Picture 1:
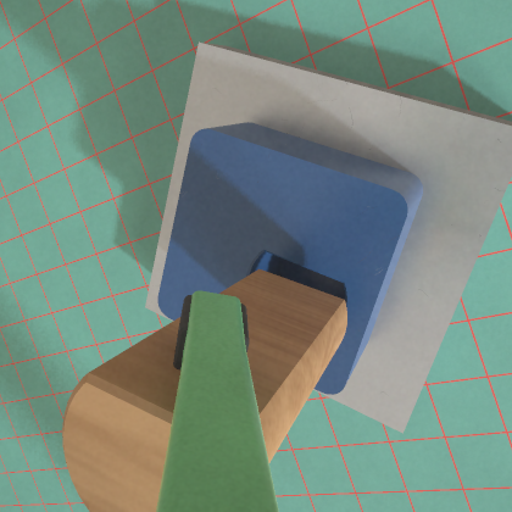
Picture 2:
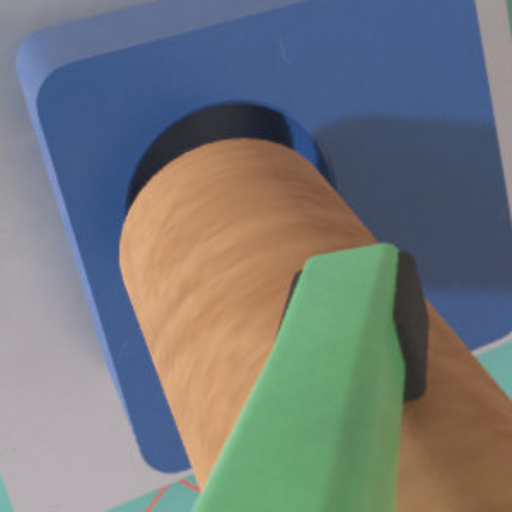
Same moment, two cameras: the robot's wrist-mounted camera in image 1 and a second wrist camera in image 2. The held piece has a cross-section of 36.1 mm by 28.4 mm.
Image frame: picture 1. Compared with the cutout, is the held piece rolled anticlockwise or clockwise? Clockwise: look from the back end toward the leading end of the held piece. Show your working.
Across its leading end, its midline runs from (247, 294) to (342, 330)
Matched to the cutout, that would run from (248, 292) to (341, 332)
So it's rolled about 2° anticlockwise
Answer: Anticlockwise
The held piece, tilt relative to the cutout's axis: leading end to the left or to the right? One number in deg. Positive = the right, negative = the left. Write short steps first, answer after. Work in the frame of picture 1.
Leading end at (293, 311)
50 mm back along its center line: (239, 365)
If it were straight, that would be at (227, 382)
The difference has a component of 11.4 px to the right
At about 3.71 px/mm, that's 11.4 / 3.71 = 3.1 mm
Its back end leans asin(3.1 / 50) = 4° that way, so its leading end points to the left
Answer: -4
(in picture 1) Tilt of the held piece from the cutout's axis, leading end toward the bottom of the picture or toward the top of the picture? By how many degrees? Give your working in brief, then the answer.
Leading end at (293, 311)
50 mm back along its center line: (239, 365)
If it were straight, that would be at (227, 382)
The difference has a component of 19.4 px toward the top of the picture
At about 3.6 px/mm, that's 19.4 / 3.6 = 5.4 mm
Its back end leans asin(5.4 / 50) = 6° that way, so its leading end points toward the bottom of the picture
Answer: 6° down
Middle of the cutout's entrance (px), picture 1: (294, 293)
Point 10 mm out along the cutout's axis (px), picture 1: (284, 303)
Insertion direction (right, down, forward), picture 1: [0.44, -0.21, 0.87]
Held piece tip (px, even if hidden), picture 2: (230, 237)
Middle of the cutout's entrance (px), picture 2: (235, 204)
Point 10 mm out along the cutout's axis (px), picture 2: (250, 221)
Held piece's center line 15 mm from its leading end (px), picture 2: (255, 279)
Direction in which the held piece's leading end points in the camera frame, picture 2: [-0.43, -0.33, 0.84]
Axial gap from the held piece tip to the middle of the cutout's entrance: 13.5 mm
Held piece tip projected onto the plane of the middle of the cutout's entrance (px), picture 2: (210, 213)
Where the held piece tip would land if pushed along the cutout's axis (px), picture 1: (306, 297)
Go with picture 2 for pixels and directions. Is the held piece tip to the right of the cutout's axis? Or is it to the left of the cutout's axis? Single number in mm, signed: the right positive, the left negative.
-4.4
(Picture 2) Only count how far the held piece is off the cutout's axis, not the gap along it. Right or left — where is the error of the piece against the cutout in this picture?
Left
